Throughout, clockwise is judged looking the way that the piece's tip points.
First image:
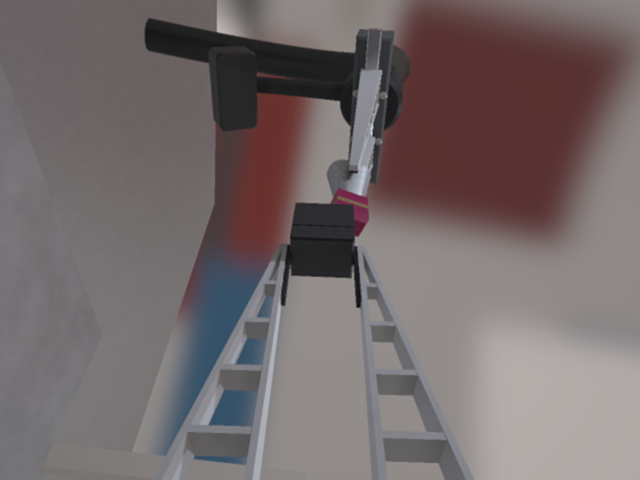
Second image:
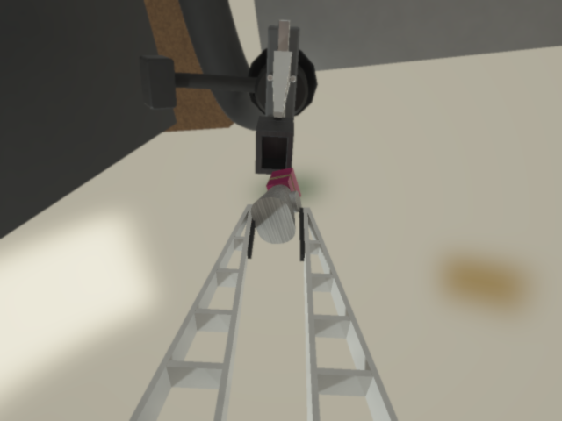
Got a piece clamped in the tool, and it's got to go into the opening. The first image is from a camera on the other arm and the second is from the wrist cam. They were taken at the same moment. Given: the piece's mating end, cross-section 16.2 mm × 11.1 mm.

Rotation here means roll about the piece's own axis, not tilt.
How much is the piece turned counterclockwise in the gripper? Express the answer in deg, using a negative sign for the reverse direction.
19
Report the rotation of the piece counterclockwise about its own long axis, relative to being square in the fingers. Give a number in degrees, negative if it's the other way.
19
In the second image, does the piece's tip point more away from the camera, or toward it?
Away
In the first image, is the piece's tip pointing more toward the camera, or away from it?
Toward
